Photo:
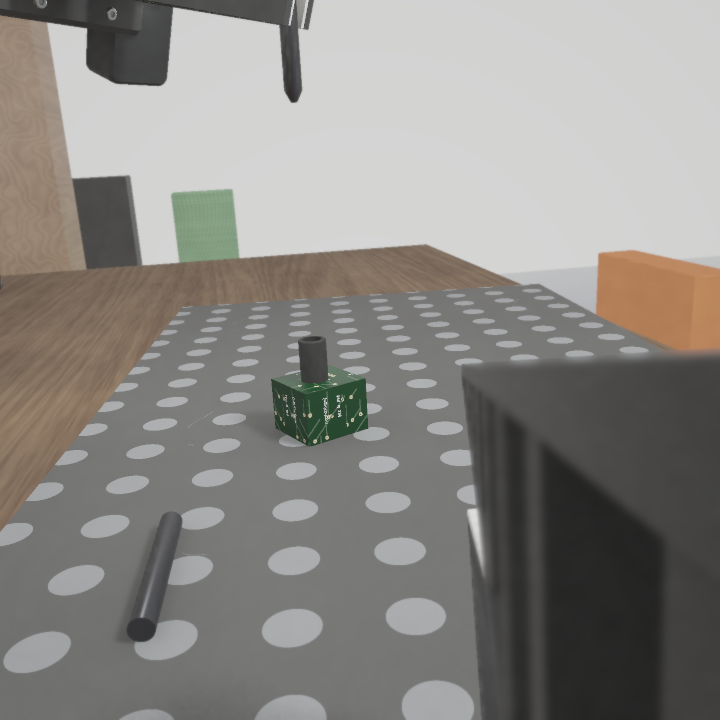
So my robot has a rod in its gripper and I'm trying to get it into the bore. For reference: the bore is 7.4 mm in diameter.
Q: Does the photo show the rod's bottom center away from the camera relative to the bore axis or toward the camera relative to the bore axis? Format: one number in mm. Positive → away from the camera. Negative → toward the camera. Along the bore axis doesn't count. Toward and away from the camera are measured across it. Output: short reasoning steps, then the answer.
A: Bottom at [294, 102], bore at [311, 338]
Gap along the axis ≈ 84.1 mm
Pushed straight in, it lands at [311, 338]
Its miss has a component of 0.0 px away from the camera
Scale that way ≈ 0.64 px/mm
Offset = 0.0 / 0.64 = 0.0 mm
So: 0.0
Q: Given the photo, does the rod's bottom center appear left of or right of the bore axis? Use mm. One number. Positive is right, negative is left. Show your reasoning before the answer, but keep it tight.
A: Bottom at [294, 102], bore at [311, 338]
Gap along the axis ≈ 84.1 mm
Pushed straight in, it lands at [311, 338]
Its miss has a component of 0.3 px left
Scale that way ≈ 2.66 px/mm
Offset = 0.3 / 2.66 = 0.1 mm
So: -0.1
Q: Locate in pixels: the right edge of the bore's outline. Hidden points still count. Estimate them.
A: [321, 338]
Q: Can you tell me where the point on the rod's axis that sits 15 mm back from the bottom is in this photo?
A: [290, 55]
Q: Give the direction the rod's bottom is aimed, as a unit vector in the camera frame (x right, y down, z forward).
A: [0.05, 0.96, 0.27]
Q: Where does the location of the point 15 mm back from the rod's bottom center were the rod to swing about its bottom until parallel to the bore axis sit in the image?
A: [290, 55]
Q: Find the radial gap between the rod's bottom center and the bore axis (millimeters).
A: 0.1 mm
